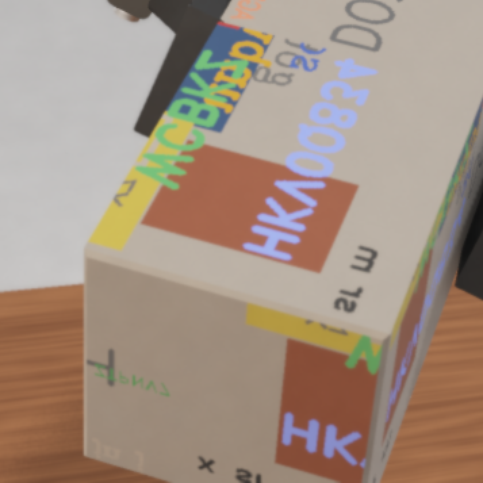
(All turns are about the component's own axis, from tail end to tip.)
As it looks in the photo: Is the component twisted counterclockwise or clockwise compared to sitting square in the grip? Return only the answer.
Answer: counterclockwise

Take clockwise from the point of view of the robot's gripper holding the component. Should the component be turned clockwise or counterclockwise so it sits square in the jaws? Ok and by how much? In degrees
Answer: 15° counterclockwise
